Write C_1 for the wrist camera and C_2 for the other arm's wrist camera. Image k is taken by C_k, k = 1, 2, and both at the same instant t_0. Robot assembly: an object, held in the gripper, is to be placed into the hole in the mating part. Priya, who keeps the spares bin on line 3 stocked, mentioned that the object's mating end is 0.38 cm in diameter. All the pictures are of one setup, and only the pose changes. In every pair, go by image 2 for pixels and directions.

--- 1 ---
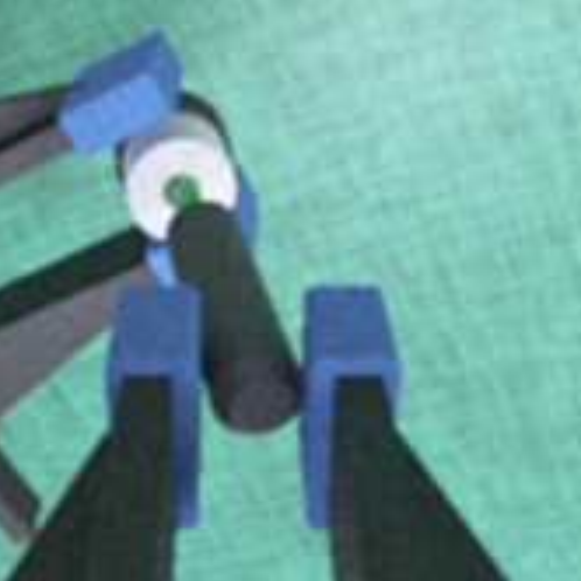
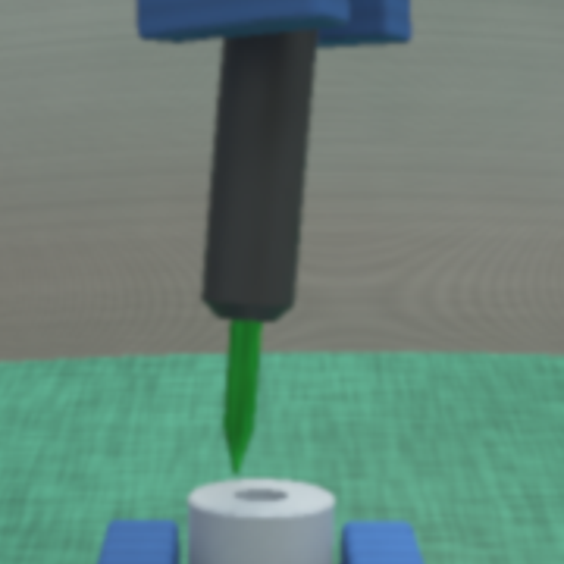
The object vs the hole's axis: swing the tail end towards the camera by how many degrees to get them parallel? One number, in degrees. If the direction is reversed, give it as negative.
1
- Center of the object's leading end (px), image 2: (235, 474)

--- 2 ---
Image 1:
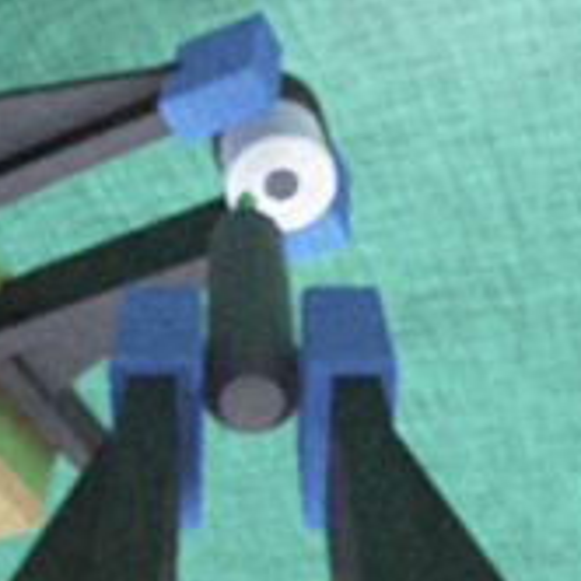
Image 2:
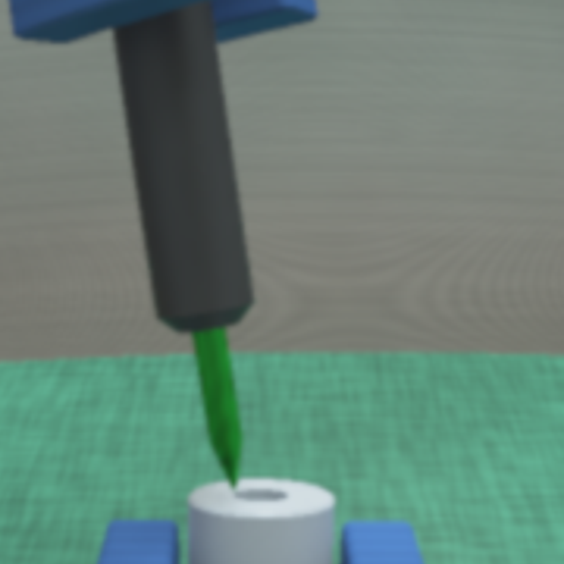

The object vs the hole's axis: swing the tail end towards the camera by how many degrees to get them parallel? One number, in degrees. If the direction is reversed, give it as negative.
-1
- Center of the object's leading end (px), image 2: (234, 489)

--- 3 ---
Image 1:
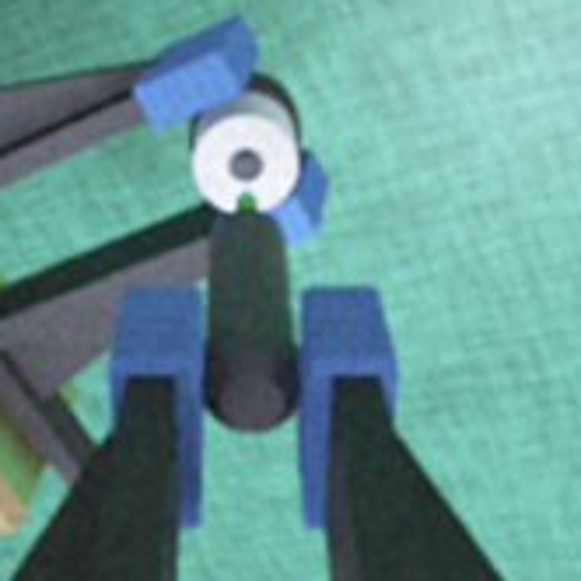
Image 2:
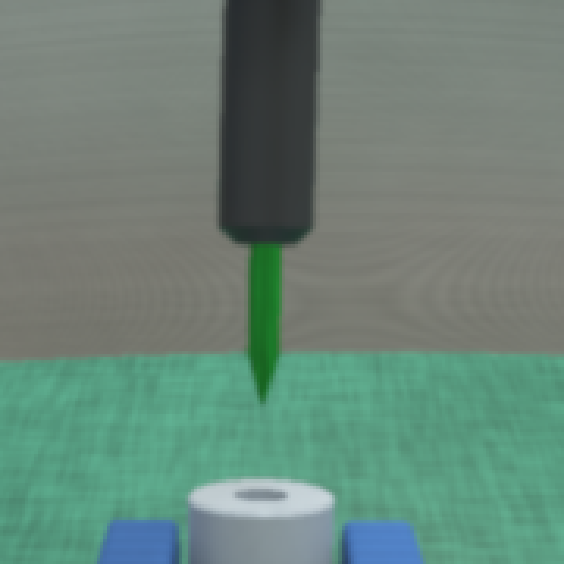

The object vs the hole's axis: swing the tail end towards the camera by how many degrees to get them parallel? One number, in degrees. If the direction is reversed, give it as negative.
0
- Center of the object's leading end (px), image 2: (262, 404)

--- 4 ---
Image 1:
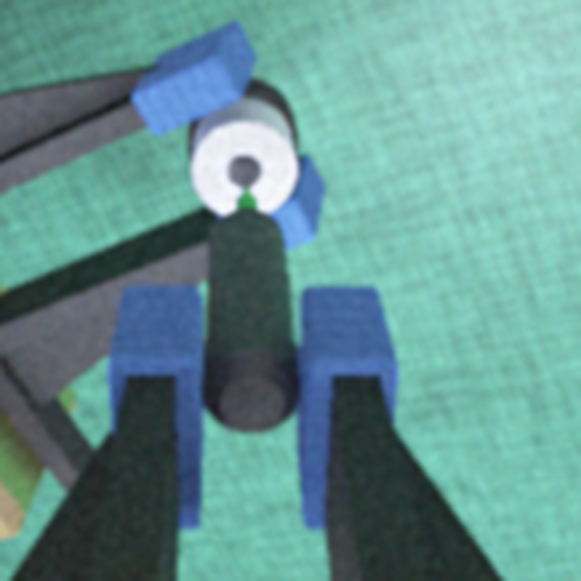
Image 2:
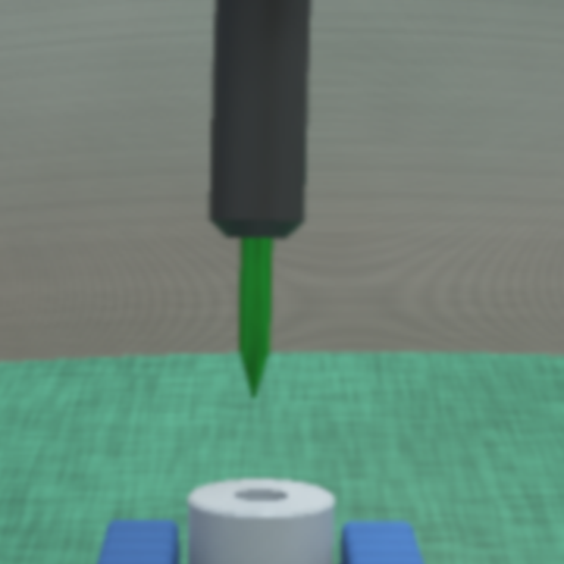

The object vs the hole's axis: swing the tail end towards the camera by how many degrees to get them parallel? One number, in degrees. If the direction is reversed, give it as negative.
-1
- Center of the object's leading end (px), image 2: (253, 397)
